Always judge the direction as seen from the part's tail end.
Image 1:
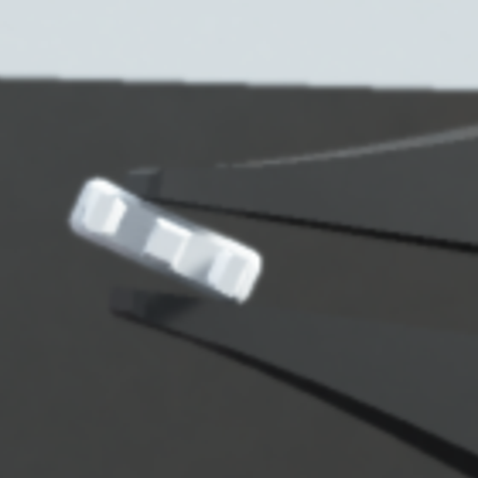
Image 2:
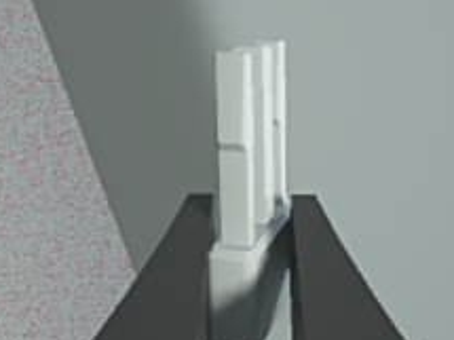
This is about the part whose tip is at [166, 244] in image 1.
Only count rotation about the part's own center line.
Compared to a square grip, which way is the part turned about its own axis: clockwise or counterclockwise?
counterclockwise
